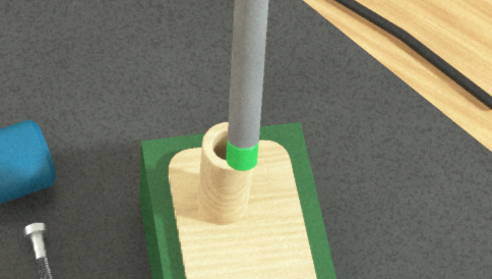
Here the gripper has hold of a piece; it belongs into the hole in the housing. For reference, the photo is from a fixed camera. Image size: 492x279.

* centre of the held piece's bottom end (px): (241, 163)
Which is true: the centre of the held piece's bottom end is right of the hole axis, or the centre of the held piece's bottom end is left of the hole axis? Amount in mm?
right, 5.0 mm
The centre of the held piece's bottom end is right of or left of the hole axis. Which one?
right
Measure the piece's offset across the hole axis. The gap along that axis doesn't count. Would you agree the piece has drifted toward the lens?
Yes
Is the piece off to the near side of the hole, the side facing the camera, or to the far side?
near
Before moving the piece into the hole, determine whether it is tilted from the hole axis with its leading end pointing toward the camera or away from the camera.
toward
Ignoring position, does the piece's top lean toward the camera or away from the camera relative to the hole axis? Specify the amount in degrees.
away, 22°
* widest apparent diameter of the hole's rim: 34 px
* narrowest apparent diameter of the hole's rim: 30 px
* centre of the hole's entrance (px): (229, 144)
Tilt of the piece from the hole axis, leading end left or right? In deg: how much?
right, 3°
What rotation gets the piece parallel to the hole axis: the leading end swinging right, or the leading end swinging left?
left
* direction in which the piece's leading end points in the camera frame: [-0.01, 0.81, 0.58]
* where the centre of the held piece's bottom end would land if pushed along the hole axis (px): (239, 179)
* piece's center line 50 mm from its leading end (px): (249, 40)
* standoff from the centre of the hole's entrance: 11.6 mm
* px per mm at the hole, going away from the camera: 2.5
